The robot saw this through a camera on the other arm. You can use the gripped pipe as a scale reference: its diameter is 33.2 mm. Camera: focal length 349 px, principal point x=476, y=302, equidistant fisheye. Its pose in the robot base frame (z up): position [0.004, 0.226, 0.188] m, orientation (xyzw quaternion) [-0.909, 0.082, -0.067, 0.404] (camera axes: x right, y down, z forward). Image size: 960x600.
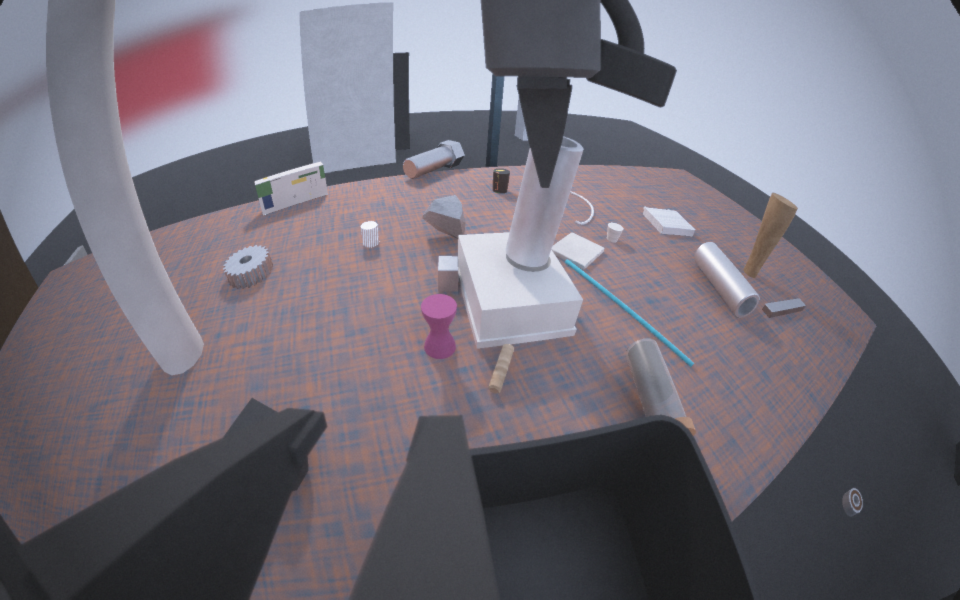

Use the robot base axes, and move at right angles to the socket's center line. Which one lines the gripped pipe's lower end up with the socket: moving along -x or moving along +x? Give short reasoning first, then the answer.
Move right ≈ 1.8 mm, along [0.92, -0.40, 0.00]
Move farther from the camera ≈ 6.7 mm, along [0.40, 0.92, 0.00]
x: 1.8 × 0.92 + 6.7 × 0.4 = 4.3 mm
Final answer: +x
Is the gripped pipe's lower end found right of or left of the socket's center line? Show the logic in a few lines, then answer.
Tip at x=526, y=253, socket at x=528, y=258
Gap along the axis ≈ 8.3 mm
Pushed straight in, it lands at x=525, y=262
Its miss has a component of 2.4 px left
Scale that way ≈ 1.28 px/mm
Offset = 2.4 / 1.28 = 1.9 mm
Final answer: left
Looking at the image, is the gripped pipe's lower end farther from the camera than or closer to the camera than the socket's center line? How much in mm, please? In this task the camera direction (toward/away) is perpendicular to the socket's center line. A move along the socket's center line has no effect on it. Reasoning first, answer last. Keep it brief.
Tip at x=526, y=253, socket at x=528, y=258
Gap along the axis ≈ 8.3 mm
Pushed straight in, it lands at x=525, y=262
Its miss has a component of 4.8 px closer to the camera
Scale that way ≈ 0.71 px/mm
Offset = 4.8 / 0.71 = 6.8 mm
Final answer: closer, 6.8 mm
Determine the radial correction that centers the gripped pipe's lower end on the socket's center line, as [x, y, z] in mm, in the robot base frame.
[4.4, 5.4, 0.0]
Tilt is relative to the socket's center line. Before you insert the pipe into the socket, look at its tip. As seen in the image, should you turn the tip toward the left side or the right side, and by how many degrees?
The right side, 6 degrees
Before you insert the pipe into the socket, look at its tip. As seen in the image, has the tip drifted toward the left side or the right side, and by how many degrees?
The left side, 6 degrees
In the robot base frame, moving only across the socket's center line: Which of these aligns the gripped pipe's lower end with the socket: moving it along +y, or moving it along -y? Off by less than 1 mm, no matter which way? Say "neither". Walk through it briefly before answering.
Move right ≈ 1.8 mm, along [0.92, -0.40, 0.00]
Move farther from the camera ≈ 6.7 mm, along [0.40, 0.92, 0.00]
y: 1.8 × -0.4 + 6.7 × 0.92 = 5.4 mm
Final answer: +y
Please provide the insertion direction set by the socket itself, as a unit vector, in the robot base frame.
[0.00, 0.00, -1.00]
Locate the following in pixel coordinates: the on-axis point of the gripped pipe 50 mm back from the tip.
x=543, y=195
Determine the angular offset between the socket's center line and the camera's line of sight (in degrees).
57°
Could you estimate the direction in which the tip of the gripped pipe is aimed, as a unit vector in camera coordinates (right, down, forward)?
[-0.15, 0.72, 0.68]
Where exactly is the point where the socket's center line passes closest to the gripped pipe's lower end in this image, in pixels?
x=530, y=249
